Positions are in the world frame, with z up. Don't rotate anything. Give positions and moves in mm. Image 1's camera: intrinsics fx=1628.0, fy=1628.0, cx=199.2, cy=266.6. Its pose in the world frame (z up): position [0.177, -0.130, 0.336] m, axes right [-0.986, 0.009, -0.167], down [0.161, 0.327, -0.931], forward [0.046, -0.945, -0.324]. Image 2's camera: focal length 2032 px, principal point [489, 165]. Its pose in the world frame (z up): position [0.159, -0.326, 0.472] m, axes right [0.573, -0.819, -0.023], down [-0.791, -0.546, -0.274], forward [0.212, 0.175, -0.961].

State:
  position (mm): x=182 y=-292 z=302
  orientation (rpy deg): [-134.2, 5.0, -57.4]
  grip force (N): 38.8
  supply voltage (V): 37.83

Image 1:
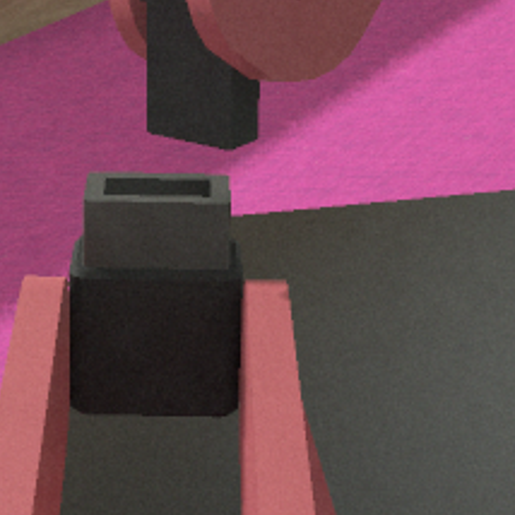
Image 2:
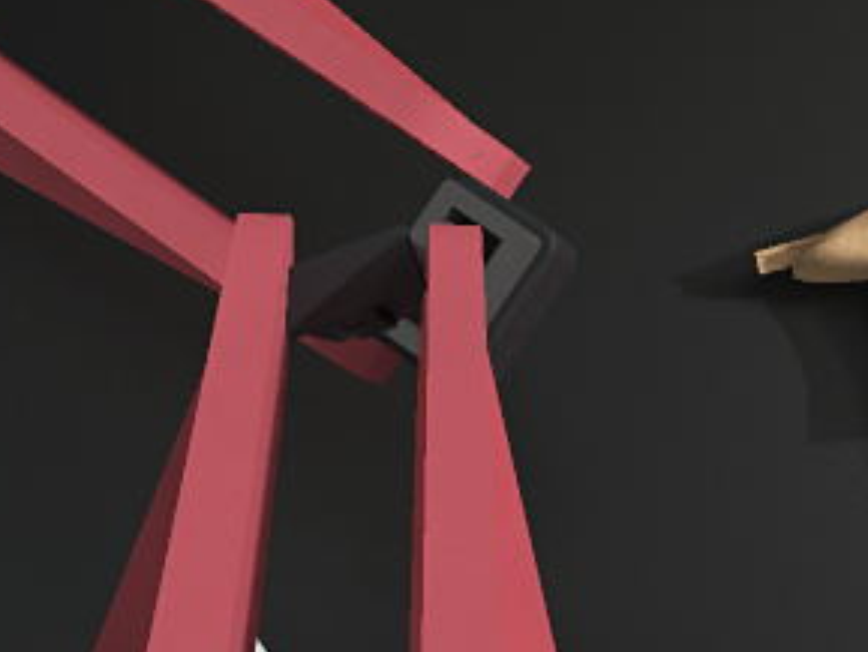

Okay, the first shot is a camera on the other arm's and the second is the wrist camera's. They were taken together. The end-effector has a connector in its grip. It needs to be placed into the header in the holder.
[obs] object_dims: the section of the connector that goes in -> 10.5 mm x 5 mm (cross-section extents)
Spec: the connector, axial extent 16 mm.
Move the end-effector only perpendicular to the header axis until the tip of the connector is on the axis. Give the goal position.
x=186 y=-294 z=303
